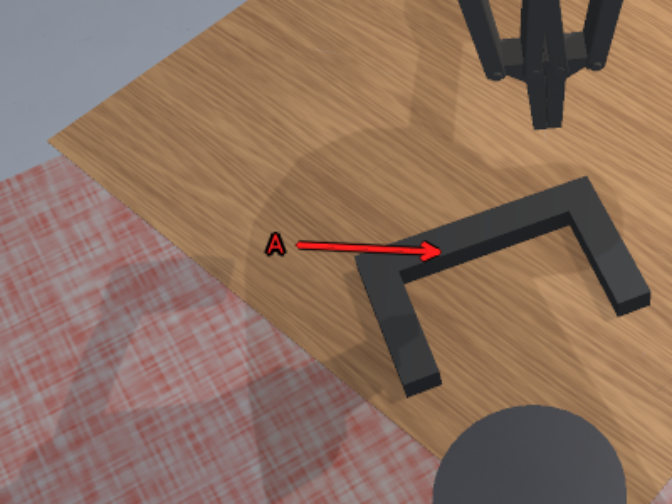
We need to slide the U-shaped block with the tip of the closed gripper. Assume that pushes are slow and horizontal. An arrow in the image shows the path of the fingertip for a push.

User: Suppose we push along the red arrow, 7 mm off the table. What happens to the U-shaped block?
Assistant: It slides, and turns counterclockwise by about 10° (seen from above).
